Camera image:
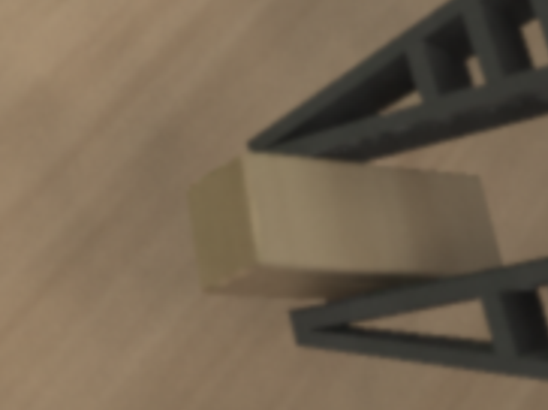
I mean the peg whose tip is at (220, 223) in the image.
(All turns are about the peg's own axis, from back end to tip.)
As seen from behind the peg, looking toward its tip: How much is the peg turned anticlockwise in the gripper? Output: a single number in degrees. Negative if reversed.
-6
